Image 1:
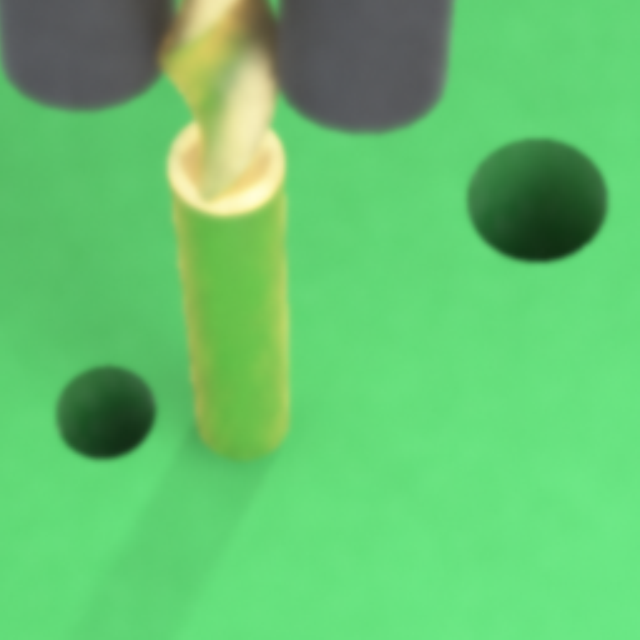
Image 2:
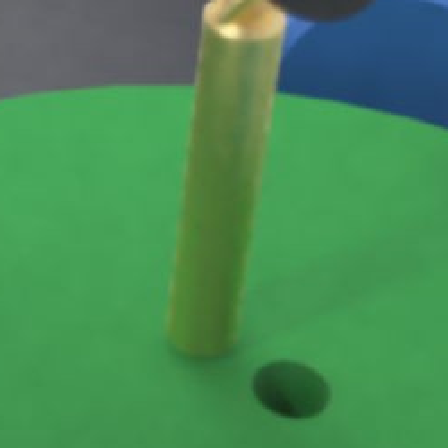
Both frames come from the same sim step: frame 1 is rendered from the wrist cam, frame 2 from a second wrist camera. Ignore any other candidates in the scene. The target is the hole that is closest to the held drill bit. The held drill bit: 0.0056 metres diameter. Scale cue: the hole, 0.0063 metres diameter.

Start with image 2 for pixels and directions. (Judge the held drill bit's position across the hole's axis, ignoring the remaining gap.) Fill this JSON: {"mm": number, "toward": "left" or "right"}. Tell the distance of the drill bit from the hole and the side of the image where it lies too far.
{"mm": 8.0, "toward": "left"}
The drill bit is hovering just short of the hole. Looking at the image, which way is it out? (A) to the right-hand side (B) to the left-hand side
B
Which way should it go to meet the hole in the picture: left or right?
Right
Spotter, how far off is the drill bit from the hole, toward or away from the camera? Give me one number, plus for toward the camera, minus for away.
-2.9 mm
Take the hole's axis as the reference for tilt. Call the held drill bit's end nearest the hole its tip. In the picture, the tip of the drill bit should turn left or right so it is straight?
left
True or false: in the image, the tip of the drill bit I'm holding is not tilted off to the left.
True
